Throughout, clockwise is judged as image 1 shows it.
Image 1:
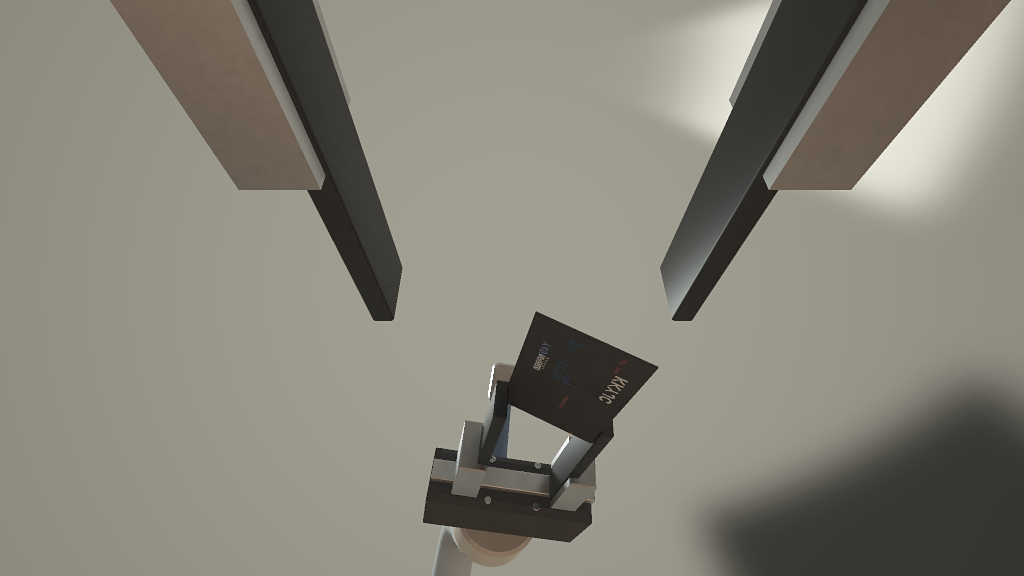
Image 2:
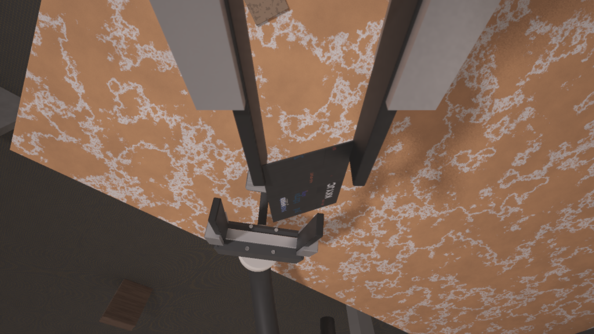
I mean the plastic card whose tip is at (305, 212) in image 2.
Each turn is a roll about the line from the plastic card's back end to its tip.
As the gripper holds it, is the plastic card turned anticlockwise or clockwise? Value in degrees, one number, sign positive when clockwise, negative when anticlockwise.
18

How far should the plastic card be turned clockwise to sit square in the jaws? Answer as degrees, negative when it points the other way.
-18
